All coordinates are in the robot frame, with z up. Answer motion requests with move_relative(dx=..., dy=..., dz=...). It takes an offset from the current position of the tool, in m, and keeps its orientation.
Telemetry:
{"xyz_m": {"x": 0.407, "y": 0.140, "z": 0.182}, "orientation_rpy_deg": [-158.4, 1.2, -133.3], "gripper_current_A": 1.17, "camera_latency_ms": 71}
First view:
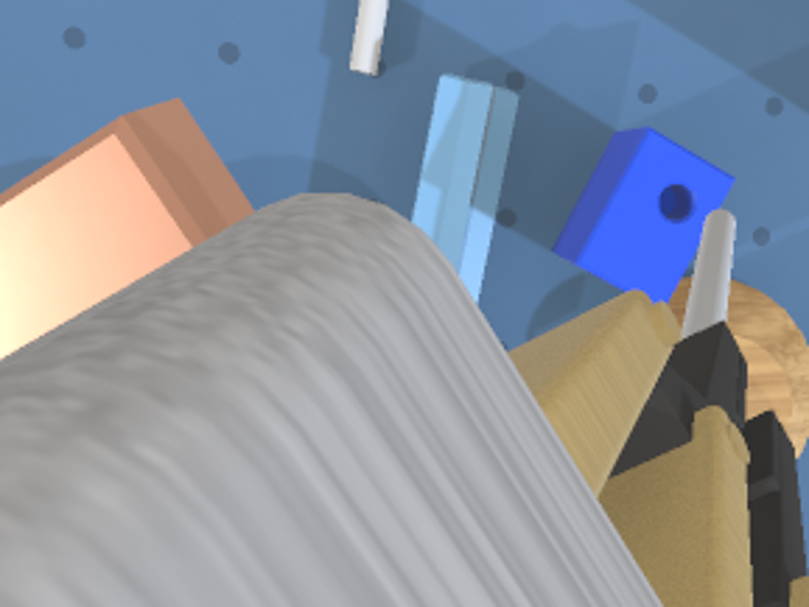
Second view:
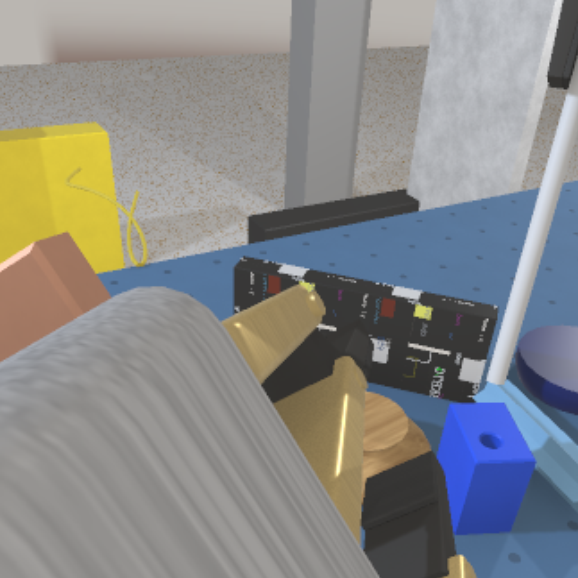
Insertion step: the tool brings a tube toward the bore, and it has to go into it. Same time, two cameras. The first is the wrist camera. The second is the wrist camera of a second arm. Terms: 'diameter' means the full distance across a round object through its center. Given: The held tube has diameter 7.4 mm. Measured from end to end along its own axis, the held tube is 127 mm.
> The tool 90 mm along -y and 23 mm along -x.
move_relative(dx=-0.023, dy=-0.090, dz=0.000)
